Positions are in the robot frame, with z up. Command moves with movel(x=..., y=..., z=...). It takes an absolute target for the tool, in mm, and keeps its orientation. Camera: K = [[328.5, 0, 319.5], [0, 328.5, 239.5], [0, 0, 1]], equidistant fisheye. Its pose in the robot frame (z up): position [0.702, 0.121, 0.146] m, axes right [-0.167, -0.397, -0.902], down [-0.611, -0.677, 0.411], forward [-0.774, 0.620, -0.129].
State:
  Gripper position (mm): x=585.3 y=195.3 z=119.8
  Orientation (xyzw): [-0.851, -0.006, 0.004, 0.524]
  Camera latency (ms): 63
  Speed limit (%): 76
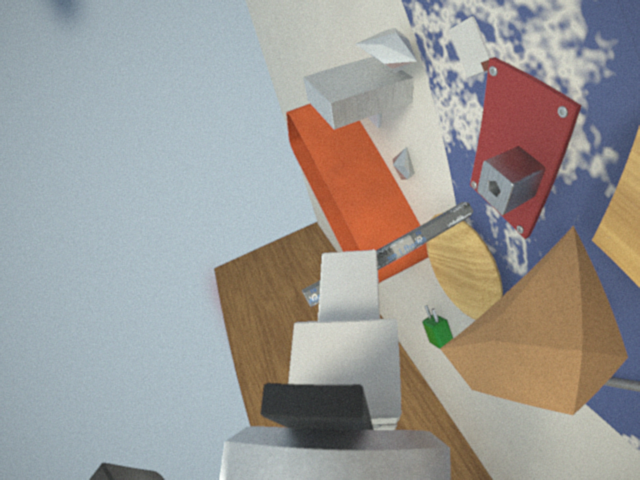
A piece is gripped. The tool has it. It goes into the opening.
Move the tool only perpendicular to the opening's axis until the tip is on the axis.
movel(x=585.0, y=198.9, z=119.8)
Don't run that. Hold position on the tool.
movel(x=585.3, y=195.3, z=119.8)
